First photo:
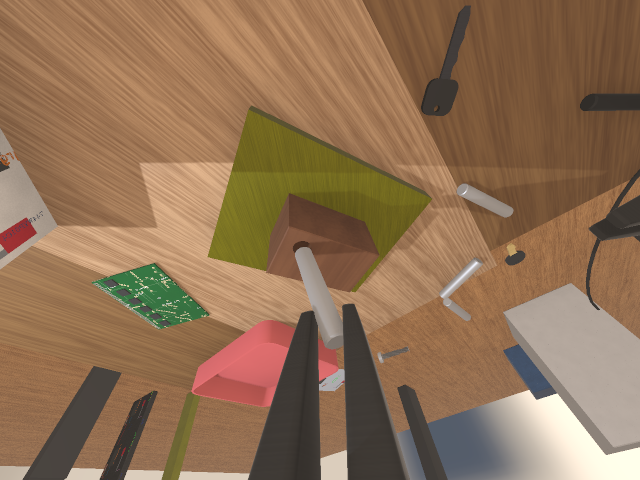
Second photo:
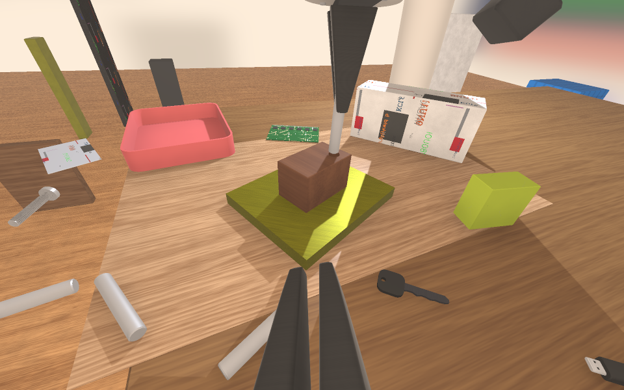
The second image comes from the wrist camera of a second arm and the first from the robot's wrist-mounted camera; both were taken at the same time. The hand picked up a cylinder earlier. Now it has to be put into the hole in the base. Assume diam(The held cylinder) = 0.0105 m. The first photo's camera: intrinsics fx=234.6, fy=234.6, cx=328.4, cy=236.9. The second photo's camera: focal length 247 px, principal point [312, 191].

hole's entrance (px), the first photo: [302, 248]
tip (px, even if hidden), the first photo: [303, 253]
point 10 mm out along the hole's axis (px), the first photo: [302, 259]
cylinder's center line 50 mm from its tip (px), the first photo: [328, 319]
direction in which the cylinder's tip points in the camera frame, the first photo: [-0.31, -0.54, 0.78]
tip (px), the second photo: [333, 151]
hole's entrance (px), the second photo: [334, 154]
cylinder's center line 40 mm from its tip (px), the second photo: [338, 116]
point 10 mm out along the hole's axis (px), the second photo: [335, 145]
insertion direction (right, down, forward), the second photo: [-0.04, 0.80, 0.60]
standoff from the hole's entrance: 3.6 mm
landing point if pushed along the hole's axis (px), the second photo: [333, 154]
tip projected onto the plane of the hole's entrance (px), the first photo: [302, 249]

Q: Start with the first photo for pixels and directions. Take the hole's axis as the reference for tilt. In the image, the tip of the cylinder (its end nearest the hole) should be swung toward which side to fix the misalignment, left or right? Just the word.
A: right

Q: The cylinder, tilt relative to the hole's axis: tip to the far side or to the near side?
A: far side

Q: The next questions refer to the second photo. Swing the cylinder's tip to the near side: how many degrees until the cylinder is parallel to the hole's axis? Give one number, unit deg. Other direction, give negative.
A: +11
